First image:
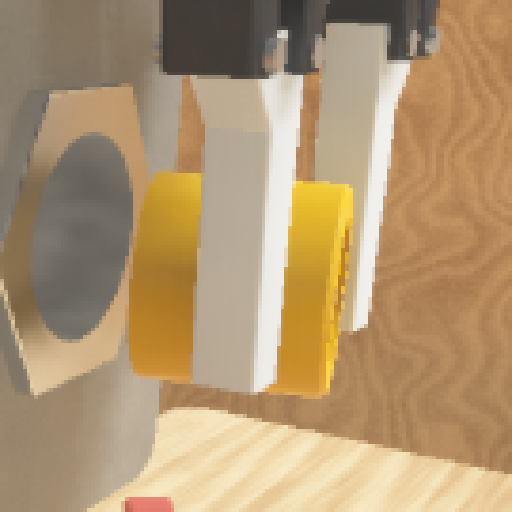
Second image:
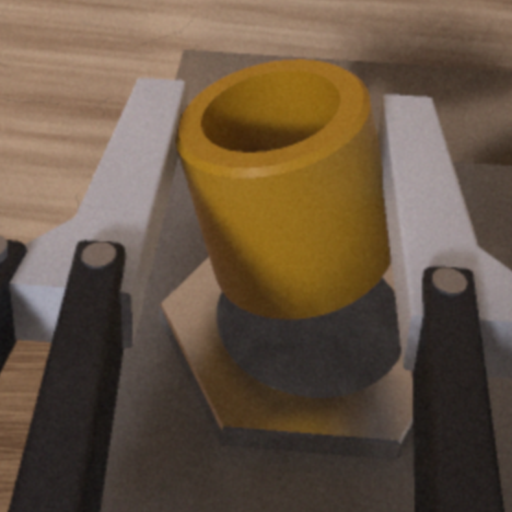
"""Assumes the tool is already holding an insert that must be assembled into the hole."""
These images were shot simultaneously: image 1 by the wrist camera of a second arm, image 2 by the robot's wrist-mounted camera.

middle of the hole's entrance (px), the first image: x=85, y=238
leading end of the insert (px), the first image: x=150, y=275
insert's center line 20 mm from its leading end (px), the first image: x=267, y=286
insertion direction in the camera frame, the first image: [-0.84, -0.19, 0.50]
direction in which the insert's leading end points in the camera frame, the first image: [-0.95, -0.13, 0.29]
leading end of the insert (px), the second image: x=303, y=246
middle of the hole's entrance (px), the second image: x=311, y=314
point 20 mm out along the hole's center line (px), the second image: x=318, y=233
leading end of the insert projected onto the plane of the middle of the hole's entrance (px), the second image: x=299, y=293
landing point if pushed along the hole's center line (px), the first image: x=89, y=266
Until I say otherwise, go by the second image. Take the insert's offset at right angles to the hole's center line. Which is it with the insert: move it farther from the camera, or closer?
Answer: Move it closer to the camera, 5 mm.
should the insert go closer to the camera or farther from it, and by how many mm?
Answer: closer to the camera, 5 mm
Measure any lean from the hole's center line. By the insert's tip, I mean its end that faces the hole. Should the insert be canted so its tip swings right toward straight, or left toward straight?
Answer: Left
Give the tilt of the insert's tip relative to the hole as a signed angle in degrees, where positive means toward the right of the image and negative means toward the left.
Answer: +14°
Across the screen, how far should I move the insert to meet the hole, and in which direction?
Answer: 3 mm to the right
